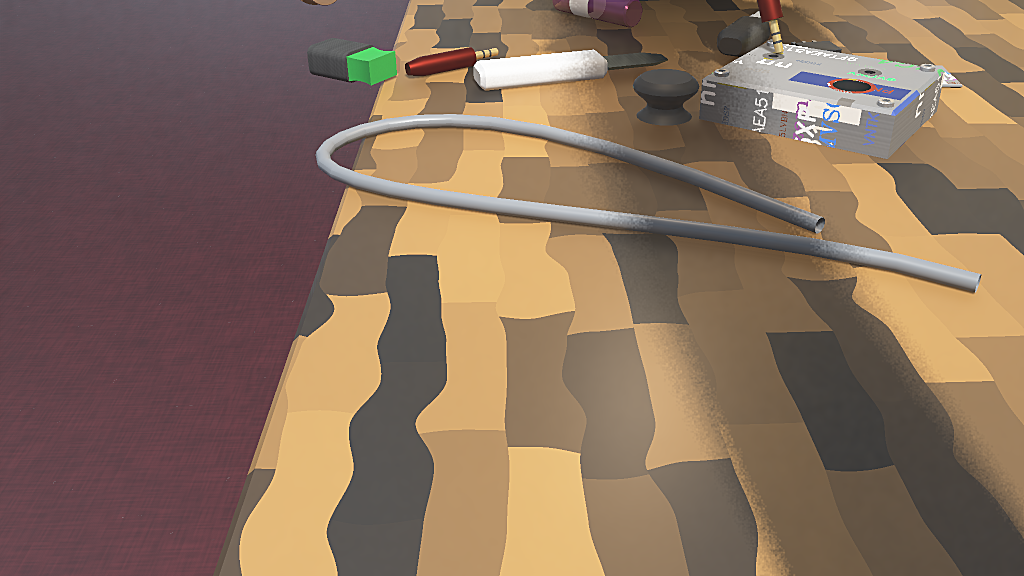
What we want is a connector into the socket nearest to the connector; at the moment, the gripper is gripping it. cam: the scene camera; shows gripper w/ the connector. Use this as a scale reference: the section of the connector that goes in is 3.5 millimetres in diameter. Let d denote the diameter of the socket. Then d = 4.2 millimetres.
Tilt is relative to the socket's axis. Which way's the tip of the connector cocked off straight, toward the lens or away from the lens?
Toward
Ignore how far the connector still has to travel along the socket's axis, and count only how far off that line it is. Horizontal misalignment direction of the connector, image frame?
right
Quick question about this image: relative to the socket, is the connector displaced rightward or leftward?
It's displaced rightward.
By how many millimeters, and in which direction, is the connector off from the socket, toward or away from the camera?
2.2 mm away from the camera
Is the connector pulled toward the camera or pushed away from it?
pushed
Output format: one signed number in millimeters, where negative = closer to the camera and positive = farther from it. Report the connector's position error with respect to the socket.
2.2
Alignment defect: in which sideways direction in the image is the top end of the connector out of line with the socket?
Left
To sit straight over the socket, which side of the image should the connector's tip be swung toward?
Left
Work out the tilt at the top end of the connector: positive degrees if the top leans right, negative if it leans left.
-19°
